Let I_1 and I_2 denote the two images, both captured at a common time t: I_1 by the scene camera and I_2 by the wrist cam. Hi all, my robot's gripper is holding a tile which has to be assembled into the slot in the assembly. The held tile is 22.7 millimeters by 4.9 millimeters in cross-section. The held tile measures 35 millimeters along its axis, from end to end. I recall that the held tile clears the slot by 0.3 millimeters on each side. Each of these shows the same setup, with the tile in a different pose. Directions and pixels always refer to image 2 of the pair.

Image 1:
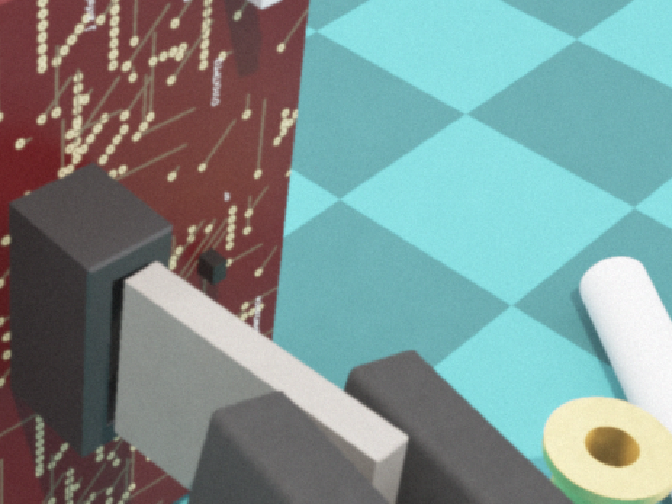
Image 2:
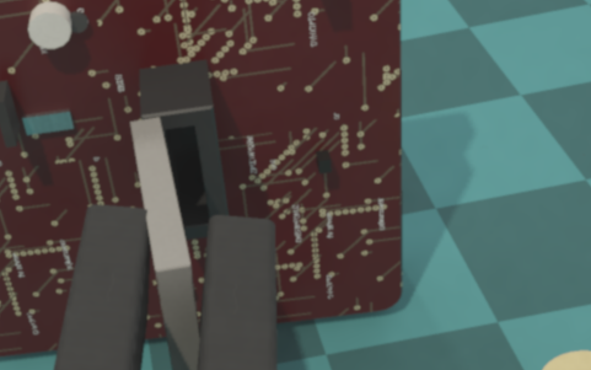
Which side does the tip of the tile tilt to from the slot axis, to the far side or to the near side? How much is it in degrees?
0°

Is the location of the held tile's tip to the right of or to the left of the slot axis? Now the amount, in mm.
6.1 mm left

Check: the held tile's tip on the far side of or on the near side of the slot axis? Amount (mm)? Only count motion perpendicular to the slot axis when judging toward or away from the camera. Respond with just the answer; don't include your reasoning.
8.0 mm to the near side

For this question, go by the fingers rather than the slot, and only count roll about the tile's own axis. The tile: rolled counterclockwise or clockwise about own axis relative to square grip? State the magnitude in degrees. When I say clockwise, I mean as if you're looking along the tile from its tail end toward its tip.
9° counterclockwise

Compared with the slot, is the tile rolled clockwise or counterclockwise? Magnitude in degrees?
2° clockwise

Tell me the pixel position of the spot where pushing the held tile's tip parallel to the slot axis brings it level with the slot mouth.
(151, 146)

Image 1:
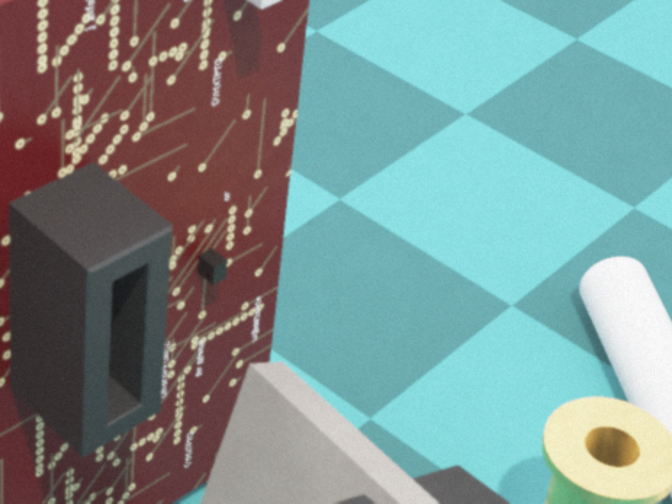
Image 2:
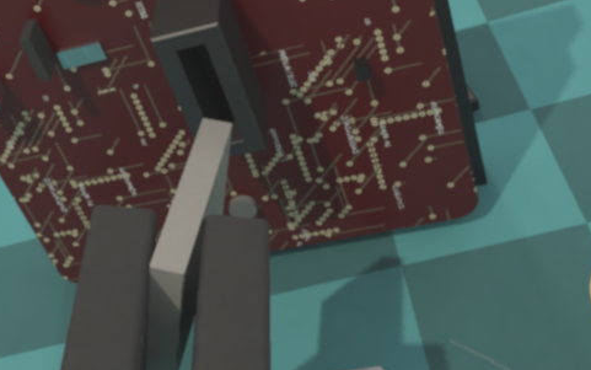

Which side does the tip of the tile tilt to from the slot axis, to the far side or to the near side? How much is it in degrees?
3° to the far side

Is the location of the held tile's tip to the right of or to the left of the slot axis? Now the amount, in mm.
1.3 mm right

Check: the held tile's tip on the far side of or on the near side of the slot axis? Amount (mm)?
1.8 mm to the far side

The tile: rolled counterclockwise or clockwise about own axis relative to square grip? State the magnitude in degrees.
0°

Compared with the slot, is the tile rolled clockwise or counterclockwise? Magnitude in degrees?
22° clockwise

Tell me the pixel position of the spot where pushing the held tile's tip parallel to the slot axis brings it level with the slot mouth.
(216, 105)

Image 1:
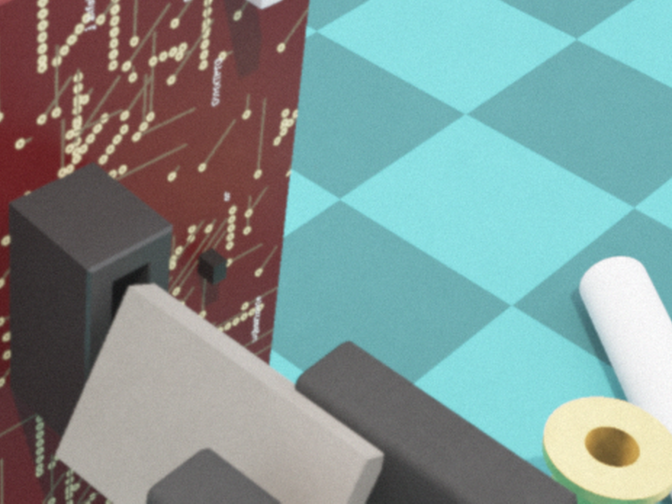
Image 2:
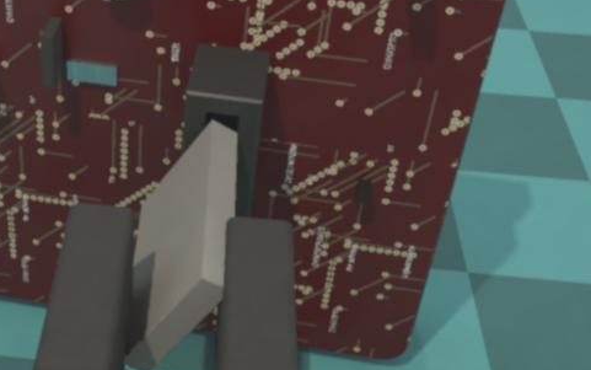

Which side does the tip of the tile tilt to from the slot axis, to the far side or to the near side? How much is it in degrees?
0°

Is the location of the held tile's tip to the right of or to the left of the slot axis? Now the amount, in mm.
4.9 mm left

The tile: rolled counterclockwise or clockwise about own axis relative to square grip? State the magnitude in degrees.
29° clockwise

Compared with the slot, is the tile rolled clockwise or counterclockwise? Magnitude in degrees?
29° clockwise

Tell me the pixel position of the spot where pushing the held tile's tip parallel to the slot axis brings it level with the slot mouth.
(189, 163)
